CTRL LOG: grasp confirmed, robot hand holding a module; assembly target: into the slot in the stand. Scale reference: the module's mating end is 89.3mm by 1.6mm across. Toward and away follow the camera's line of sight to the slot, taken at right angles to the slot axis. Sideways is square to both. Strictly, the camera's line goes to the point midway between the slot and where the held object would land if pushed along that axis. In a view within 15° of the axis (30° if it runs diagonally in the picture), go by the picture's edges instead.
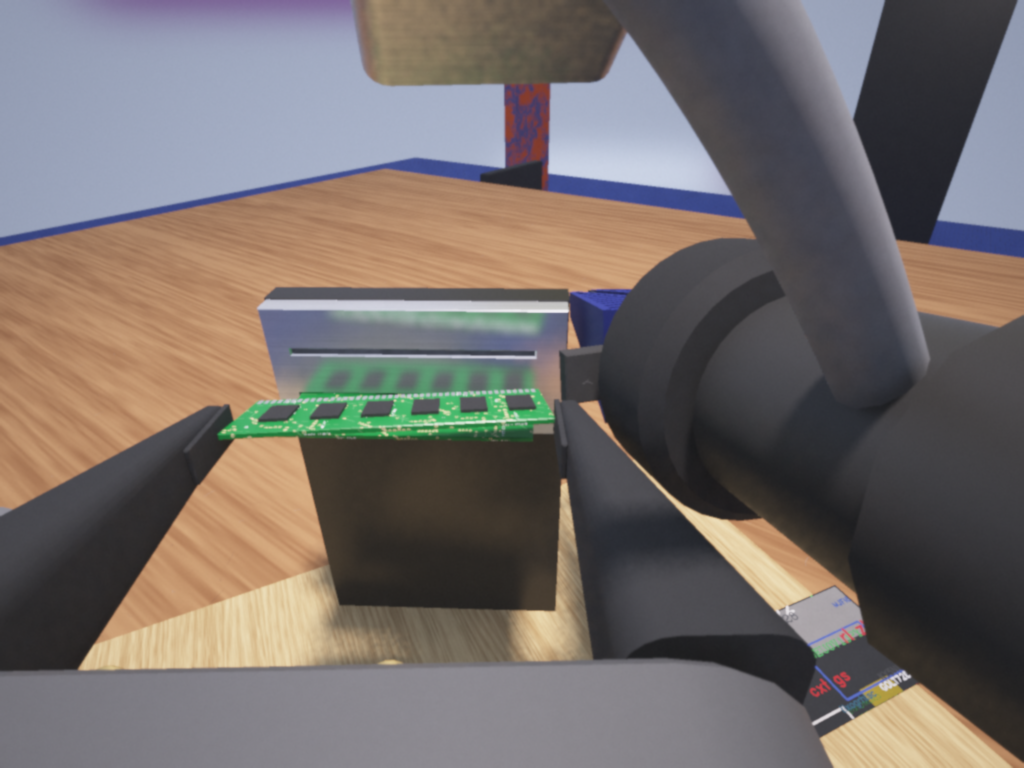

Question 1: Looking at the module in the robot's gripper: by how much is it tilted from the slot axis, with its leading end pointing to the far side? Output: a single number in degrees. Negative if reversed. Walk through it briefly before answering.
If it were straight, the module would be seen about 34° from end-on
It's seen about 16° from end-on
Its tail end leans 34 - 16 = 18° to the near side, so its leading end points to the far side
So: 18
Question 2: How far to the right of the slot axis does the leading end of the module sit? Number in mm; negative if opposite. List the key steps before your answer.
Leading end at [401, 396], slot at [412, 353]
Gap along the axis ≈ 28.1 mm
Pushed straight in, it lands at [417, 356]
Its miss has a component of 6.4 px right
Scale that way ≈ 2.77 px/mm
Offset = 6.4 / 2.77 = 2.3 mm
So: 2.3
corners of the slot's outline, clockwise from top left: [295, 349], [530, 351], [530, 357], [296, 354]
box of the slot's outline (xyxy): [295, 349, 530, 357]
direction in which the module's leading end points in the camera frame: [-0.10, -0.24, 0.96]
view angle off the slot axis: 30°
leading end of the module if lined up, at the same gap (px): [395, 393]
